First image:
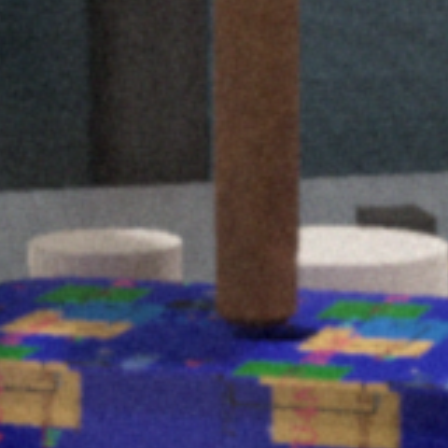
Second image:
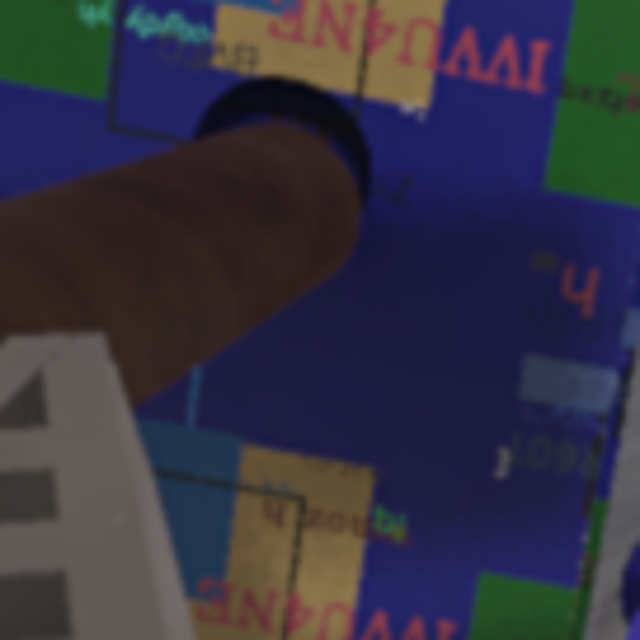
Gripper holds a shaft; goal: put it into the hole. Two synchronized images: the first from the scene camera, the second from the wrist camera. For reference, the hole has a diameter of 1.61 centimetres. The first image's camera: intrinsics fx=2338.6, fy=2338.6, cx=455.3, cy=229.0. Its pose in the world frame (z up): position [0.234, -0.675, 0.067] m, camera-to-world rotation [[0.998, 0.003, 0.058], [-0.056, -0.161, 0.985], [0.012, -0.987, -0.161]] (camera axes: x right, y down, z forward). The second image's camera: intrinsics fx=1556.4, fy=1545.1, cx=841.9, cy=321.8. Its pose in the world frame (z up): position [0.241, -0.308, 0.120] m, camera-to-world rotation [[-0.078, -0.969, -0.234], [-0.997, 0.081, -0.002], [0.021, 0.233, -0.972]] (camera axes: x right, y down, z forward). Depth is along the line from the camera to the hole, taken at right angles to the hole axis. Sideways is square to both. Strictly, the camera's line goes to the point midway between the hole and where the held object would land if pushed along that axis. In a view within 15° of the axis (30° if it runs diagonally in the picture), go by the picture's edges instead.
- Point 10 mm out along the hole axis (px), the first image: (275, 278)
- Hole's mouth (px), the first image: (275, 333)
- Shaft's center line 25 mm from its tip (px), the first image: (256, 184)

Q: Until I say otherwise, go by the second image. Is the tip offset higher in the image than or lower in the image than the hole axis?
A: Lower

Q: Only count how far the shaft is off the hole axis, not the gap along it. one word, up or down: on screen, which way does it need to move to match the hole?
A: up
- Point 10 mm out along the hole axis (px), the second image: (241, 181)
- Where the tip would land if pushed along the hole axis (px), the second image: (289, 201)
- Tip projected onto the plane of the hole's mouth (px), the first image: (257, 333)
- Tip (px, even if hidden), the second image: (281, 205)
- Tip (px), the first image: (257, 321)
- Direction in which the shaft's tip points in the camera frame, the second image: [-0.02, -0.23, 0.97]
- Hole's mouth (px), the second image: (281, 165)
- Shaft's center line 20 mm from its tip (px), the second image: (194, 246)
